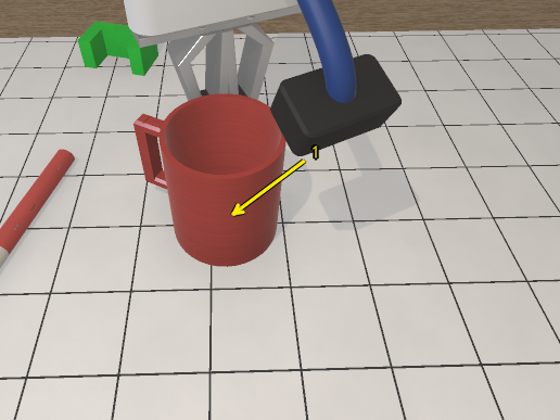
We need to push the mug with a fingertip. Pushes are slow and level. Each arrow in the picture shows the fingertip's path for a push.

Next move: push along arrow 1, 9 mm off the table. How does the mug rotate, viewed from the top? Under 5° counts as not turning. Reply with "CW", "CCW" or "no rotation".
CW
